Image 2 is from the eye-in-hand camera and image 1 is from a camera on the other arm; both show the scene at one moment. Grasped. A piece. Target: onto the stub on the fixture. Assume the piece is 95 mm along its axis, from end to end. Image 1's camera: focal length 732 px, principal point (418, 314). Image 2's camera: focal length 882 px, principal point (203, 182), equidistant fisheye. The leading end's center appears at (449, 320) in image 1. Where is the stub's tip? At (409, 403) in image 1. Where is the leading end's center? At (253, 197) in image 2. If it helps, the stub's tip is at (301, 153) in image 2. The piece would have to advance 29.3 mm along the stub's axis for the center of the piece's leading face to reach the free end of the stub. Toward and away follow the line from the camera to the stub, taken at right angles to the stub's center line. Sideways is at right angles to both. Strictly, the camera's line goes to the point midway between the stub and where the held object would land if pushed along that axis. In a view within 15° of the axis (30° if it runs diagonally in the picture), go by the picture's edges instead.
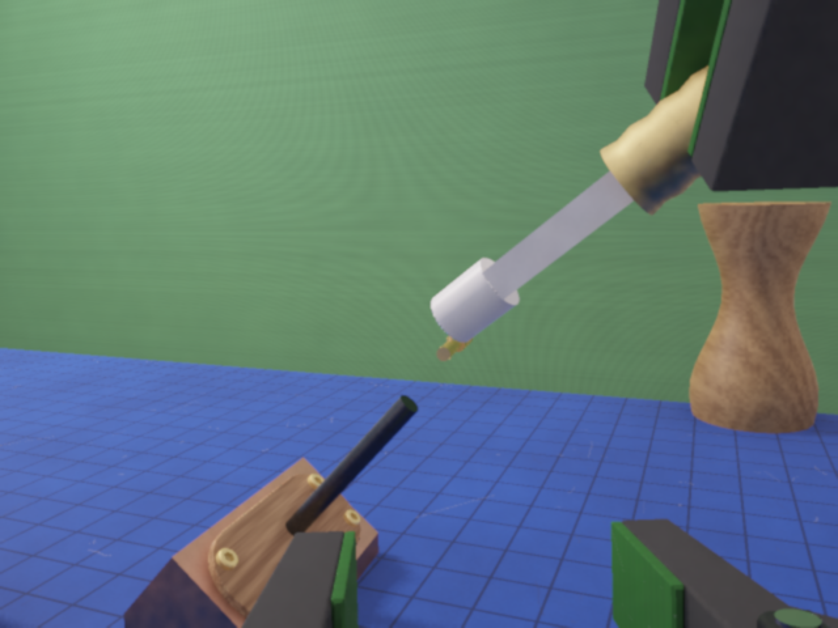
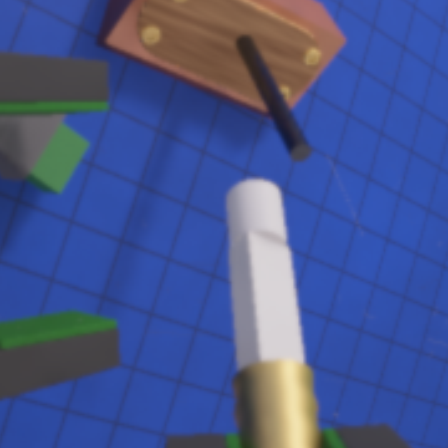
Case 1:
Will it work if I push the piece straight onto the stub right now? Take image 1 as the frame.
No. Tilt the piece's rear end 9 degrees left and 8 degrees away from the camera, pivoting on its leading end. Shift the piece 5.2 mm right and 27.3 mm away from the camera. Then guide it straight on.

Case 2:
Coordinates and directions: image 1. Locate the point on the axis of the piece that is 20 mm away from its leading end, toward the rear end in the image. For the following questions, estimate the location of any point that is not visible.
(537, 252)

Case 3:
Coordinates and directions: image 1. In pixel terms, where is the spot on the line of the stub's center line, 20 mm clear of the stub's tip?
(467, 340)

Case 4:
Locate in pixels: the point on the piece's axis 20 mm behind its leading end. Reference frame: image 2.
(262, 287)

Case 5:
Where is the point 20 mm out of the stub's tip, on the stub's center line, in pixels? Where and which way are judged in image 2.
(332, 215)

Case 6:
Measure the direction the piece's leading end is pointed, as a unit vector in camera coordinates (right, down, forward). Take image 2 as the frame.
[-0.04, -0.73, 0.69]

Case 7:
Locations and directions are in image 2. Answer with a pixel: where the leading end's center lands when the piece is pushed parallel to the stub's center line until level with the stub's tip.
(211, 100)

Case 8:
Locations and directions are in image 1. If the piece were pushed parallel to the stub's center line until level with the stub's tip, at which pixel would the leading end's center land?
(350, 430)

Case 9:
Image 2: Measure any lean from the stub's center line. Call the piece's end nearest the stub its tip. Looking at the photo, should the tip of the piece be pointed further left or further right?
It should be pointed further left.

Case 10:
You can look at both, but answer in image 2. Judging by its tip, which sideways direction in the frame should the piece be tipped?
Left
